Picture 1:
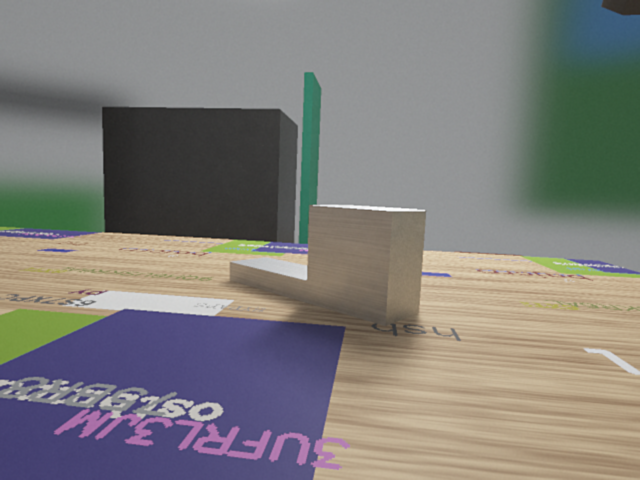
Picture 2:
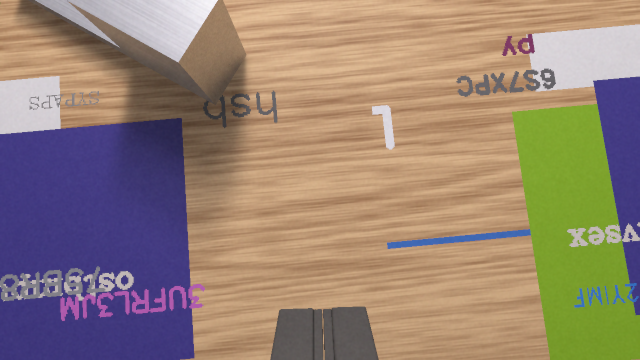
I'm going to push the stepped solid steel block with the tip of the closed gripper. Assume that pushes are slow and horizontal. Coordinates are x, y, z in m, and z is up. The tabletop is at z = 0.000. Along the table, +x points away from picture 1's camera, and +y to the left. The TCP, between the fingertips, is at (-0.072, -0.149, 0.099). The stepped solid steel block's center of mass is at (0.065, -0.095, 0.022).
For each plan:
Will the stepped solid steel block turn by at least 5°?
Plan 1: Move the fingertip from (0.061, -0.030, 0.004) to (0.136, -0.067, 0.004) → Yes.
